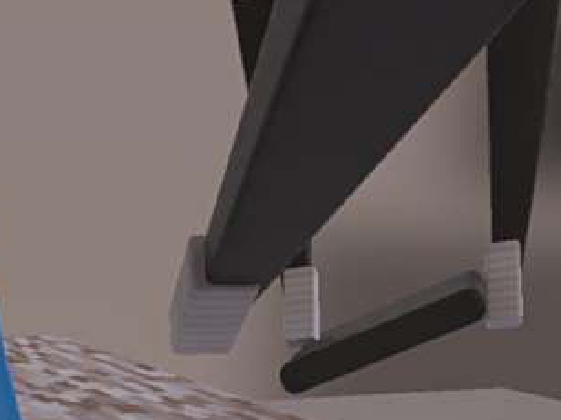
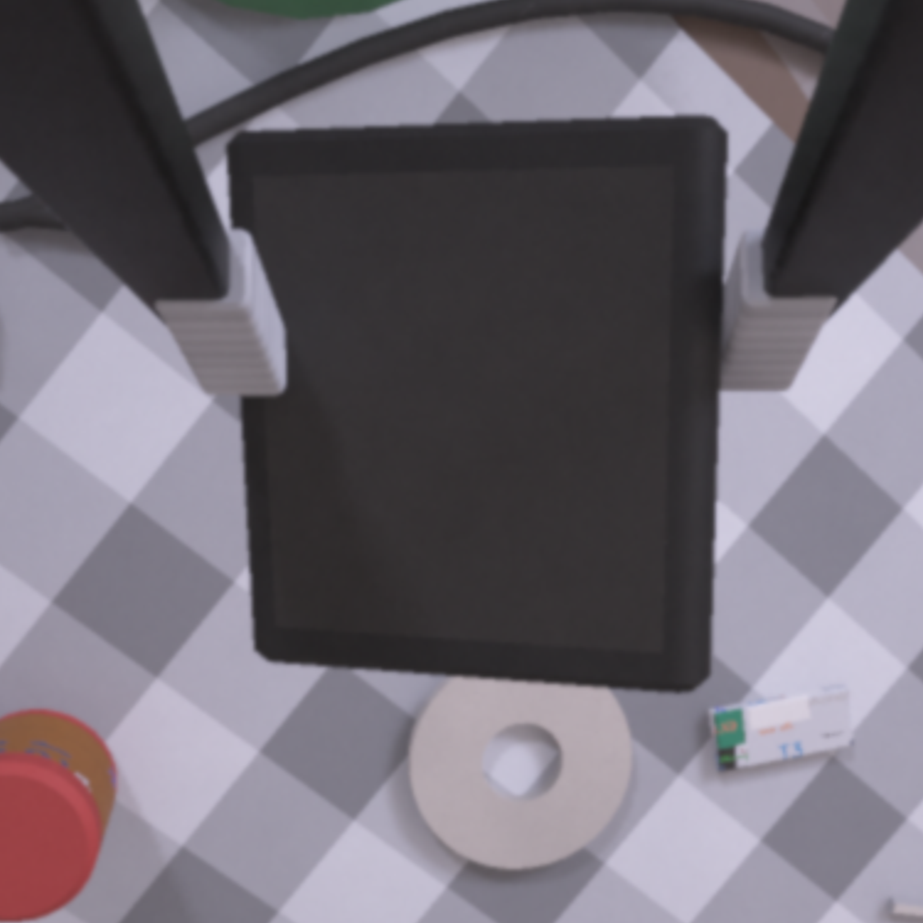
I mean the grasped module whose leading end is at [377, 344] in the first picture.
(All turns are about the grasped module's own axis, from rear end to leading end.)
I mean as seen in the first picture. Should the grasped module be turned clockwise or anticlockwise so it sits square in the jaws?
Clockwise

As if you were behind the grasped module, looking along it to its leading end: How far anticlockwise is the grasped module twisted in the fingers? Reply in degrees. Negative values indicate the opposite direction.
-18
